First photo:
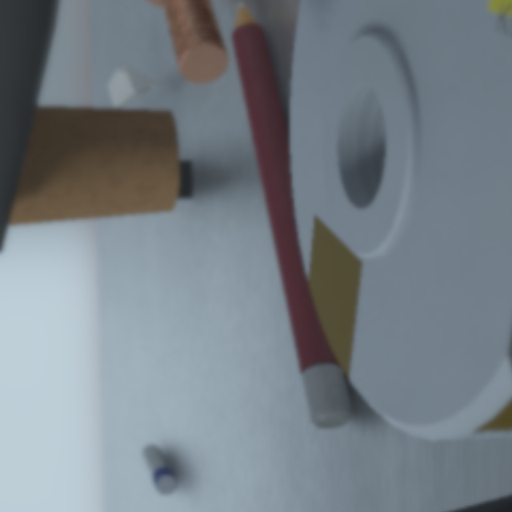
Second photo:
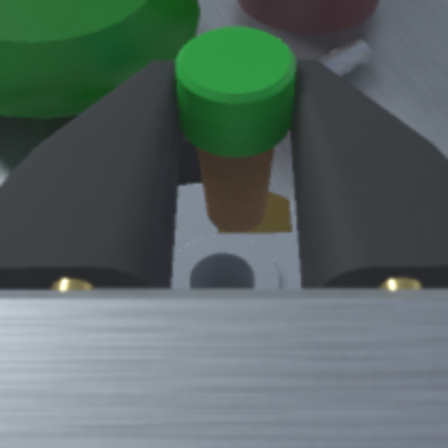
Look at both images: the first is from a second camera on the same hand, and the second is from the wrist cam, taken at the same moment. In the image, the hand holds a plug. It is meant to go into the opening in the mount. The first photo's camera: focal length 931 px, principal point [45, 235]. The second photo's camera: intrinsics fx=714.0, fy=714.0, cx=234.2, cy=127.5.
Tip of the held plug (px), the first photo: [169, 161]
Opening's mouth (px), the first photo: [360, 146]
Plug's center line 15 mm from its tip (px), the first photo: [37, 164]
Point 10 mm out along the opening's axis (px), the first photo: [270, 148]
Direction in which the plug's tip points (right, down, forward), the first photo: [1.00, -0.03, 0.05]
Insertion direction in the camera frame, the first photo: [1.00, -0.03, 0.05]
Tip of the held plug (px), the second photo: [236, 209]
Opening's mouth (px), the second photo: [222, 279]
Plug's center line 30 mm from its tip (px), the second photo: [235, 91]
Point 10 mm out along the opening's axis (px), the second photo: [221, 251]
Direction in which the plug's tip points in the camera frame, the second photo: [0.00, 0.72, 0.69]
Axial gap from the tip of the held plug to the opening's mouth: 20.5 mm
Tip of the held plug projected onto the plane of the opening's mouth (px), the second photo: [236, 271]
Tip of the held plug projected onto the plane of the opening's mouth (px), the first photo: [348, 156]
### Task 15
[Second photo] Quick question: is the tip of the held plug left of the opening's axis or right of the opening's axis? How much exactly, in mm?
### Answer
Right, 3.0 mm
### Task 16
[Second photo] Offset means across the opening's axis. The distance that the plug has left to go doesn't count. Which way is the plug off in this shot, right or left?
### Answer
It's off to the right.
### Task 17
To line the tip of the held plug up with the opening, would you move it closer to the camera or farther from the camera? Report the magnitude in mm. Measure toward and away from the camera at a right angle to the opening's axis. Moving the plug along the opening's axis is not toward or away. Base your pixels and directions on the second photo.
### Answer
Closer, 1.9 mm
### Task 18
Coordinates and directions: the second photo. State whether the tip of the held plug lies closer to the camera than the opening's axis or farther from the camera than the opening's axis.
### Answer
Farther
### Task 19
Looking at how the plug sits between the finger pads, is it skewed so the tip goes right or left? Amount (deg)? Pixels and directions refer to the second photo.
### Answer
0 degrees
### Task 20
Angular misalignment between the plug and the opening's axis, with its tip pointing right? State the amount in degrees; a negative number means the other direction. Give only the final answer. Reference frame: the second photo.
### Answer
0
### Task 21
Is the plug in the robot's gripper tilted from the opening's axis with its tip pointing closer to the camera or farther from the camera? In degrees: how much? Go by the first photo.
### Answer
0 degrees
